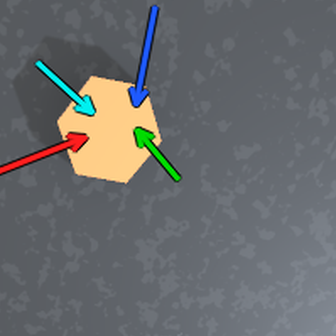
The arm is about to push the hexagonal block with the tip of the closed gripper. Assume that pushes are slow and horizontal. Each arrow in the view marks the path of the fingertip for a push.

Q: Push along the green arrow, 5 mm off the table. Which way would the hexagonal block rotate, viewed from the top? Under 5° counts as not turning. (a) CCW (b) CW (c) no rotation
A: a
